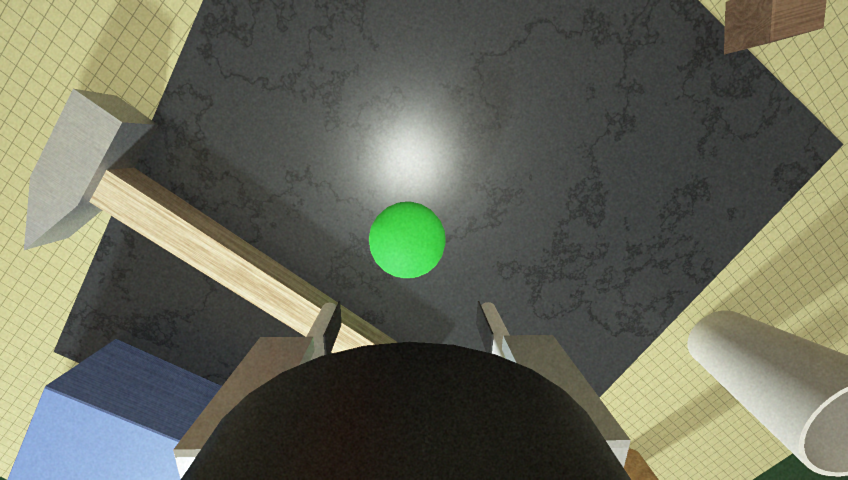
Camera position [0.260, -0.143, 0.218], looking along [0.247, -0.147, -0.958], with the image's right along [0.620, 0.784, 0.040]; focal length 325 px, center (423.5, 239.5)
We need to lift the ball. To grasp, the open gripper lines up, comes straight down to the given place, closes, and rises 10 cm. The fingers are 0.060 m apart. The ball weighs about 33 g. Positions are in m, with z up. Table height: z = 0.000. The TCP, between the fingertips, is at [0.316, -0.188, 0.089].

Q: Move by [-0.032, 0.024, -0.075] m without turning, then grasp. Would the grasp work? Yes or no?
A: No
